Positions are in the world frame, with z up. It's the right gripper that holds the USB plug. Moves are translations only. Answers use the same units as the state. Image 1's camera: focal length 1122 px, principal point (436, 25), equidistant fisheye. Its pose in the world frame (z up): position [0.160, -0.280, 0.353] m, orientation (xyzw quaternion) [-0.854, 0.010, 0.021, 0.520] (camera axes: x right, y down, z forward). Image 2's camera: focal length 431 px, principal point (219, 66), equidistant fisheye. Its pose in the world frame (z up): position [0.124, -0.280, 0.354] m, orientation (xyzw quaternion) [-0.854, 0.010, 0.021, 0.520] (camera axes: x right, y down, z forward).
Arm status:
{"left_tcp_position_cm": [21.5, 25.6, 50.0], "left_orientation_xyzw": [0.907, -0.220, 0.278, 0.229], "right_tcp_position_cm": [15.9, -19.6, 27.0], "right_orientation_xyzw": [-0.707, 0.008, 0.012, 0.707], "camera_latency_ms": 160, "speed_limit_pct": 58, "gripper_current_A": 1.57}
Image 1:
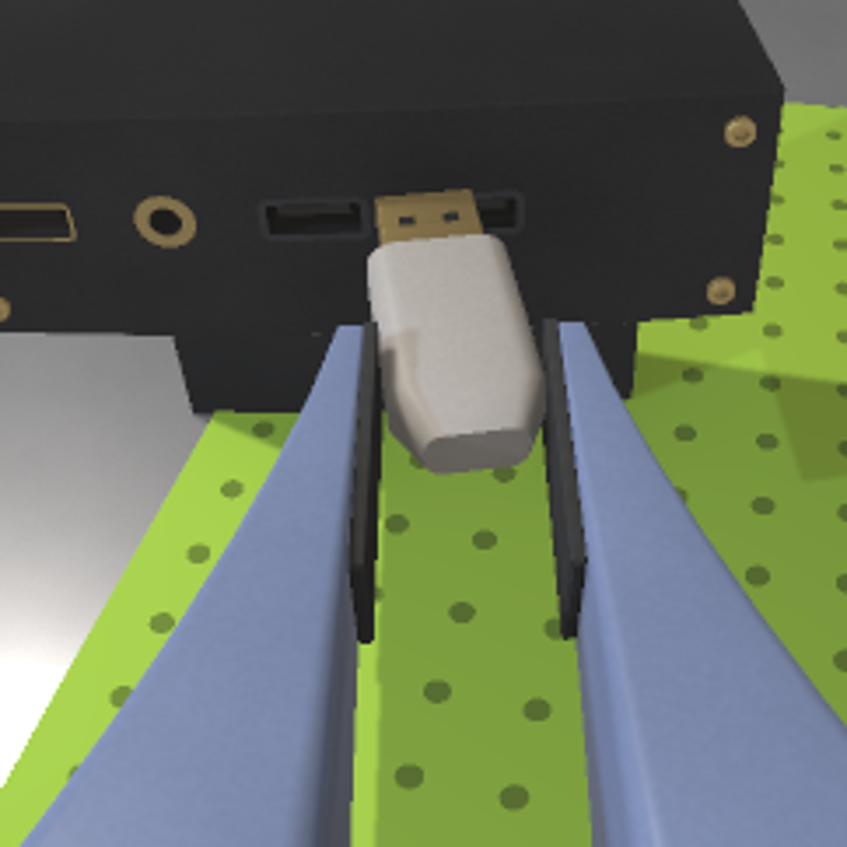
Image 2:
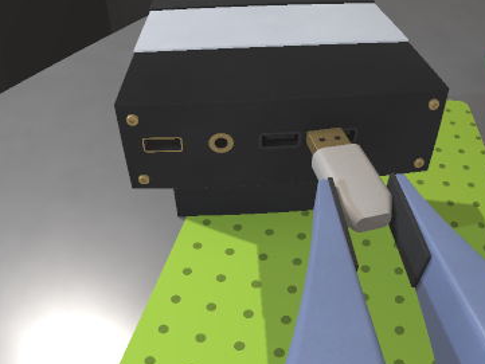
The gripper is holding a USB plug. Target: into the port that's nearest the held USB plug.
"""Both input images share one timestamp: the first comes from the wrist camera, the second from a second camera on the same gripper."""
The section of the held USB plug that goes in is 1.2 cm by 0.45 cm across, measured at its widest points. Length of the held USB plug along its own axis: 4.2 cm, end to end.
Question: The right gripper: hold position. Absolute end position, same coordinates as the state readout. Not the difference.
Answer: [15.9, -19.6, 27.0]
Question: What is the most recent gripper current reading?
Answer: 1.57 A
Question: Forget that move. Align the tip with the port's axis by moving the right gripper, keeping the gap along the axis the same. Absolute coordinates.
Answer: [16.5, -19.6, 26.7]
